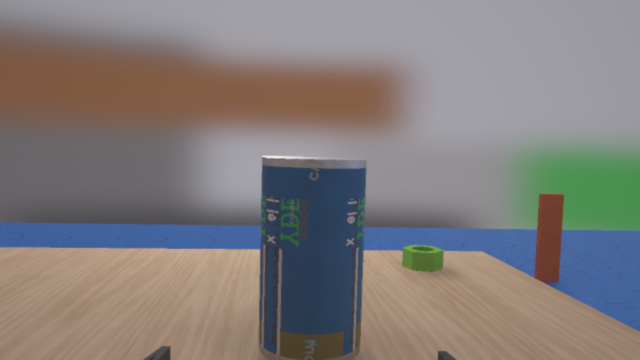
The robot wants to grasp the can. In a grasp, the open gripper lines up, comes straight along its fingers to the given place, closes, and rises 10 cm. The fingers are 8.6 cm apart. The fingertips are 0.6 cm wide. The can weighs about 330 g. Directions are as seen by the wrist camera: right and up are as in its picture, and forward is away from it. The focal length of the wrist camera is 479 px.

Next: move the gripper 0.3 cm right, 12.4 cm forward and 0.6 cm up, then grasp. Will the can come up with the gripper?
No.

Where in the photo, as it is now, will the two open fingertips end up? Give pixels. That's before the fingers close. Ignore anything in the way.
(242, 265) and (390, 269)
